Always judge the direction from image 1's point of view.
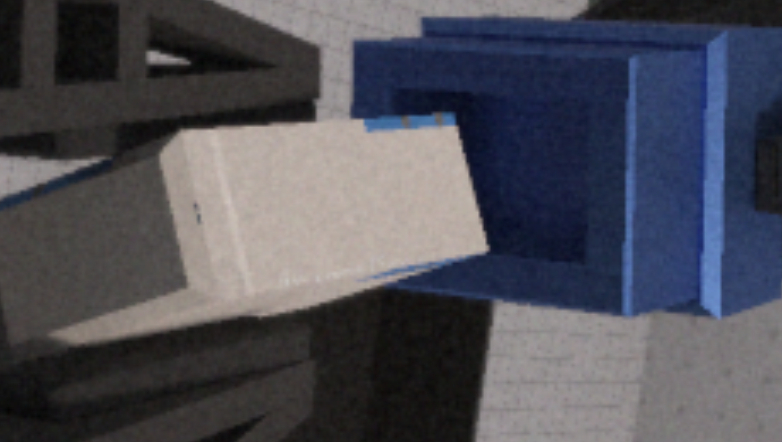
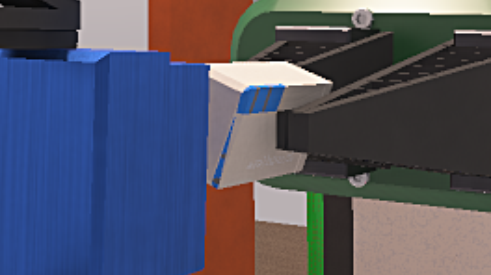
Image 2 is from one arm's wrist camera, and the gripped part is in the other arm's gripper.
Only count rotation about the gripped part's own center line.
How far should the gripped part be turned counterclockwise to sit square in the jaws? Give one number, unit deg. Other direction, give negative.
-20
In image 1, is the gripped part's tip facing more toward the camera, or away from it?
Away
